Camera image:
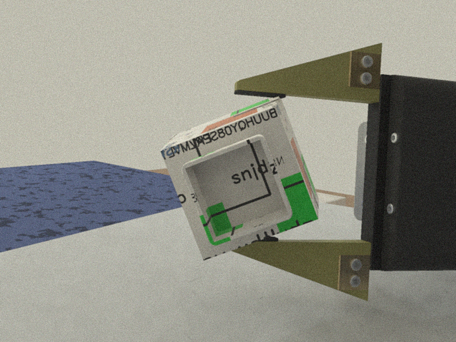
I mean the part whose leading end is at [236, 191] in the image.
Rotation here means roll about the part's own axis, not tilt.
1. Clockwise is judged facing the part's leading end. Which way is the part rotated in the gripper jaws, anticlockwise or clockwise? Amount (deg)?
24° anticlockwise
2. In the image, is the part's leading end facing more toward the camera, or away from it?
Toward
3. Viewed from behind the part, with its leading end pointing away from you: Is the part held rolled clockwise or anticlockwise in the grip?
Clockwise
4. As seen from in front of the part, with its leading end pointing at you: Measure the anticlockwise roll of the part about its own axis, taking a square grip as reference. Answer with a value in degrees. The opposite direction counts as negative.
24
